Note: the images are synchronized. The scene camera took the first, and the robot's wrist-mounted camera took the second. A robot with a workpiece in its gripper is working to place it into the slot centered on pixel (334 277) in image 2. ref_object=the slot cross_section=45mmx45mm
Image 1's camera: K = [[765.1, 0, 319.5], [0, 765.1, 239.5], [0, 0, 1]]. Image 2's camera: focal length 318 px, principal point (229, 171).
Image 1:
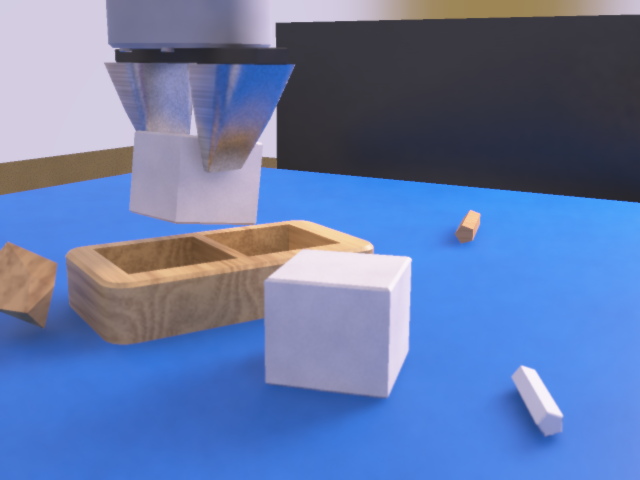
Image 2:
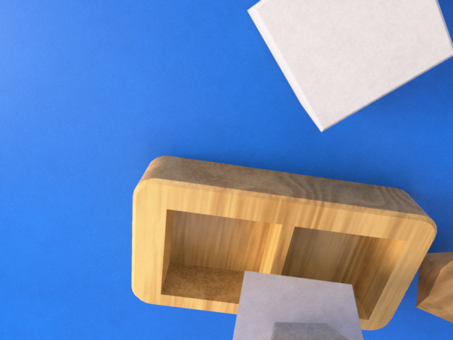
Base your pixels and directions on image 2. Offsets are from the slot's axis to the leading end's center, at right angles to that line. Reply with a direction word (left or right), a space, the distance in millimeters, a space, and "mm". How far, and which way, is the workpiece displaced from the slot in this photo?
left 20.4 mm
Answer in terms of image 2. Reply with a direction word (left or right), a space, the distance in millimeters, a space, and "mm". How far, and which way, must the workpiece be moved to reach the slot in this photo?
right 20.4 mm
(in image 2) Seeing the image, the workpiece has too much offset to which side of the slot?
The left
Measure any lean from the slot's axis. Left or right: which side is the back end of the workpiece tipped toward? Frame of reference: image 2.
Left
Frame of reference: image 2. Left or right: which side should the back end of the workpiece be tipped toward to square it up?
Right
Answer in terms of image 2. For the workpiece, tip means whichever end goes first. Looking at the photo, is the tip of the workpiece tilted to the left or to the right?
To the right.
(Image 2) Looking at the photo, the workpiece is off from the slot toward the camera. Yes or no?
No
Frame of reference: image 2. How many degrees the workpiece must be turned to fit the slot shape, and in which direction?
8° clockwise
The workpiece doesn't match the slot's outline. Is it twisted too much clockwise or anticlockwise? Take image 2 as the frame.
anticlockwise
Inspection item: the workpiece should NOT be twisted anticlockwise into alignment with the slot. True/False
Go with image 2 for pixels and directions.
True
